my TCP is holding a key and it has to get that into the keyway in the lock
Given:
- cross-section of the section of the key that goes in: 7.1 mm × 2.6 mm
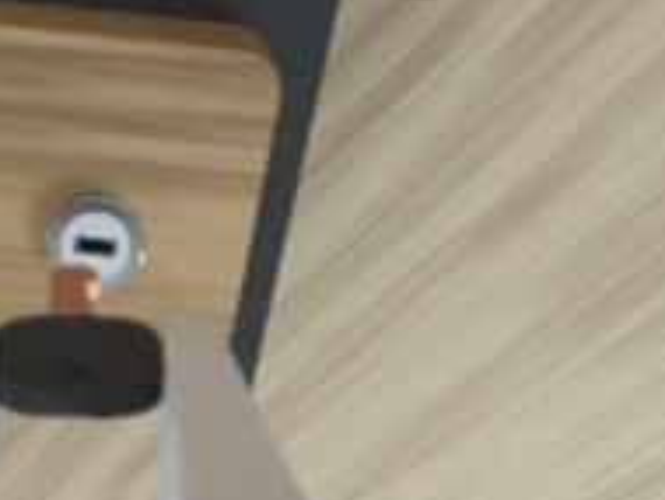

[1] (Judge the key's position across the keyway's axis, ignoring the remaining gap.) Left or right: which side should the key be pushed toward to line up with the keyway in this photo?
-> right
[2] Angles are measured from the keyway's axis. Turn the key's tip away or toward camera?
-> toward
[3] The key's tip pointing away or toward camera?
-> away
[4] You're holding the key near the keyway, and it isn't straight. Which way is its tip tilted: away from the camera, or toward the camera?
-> away
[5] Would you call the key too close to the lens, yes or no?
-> Yes
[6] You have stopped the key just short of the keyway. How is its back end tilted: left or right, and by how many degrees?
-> Right, 3°
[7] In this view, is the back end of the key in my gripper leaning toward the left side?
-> No
